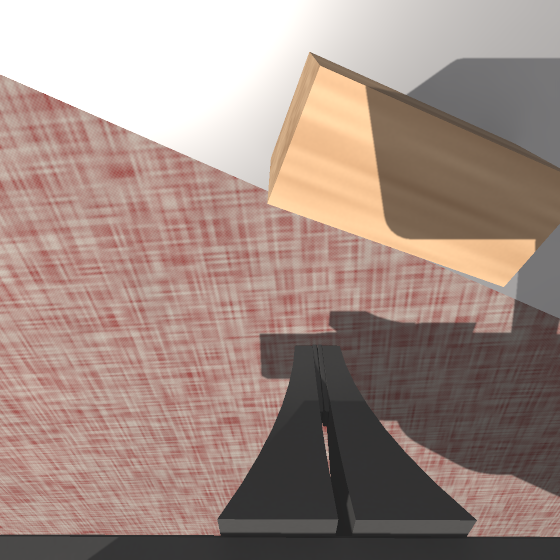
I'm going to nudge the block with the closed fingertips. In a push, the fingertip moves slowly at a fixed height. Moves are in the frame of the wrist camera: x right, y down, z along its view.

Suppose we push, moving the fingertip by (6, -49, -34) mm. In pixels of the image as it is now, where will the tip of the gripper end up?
(361, 138)

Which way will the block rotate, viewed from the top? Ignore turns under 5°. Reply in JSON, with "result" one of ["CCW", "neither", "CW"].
{"result": "CW"}

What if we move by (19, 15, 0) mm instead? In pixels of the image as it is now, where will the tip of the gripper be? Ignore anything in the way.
(382, 406)

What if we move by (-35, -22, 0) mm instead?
(192, 274)
